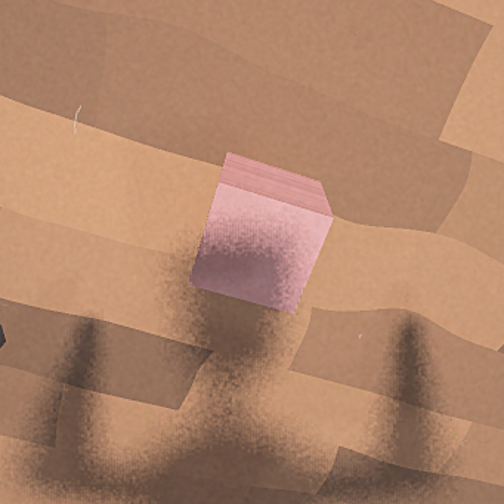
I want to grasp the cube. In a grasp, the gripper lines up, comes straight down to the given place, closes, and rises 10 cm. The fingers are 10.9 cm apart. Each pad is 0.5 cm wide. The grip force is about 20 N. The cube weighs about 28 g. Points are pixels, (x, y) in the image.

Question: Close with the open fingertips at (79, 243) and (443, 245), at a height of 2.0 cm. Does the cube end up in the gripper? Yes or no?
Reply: Yes
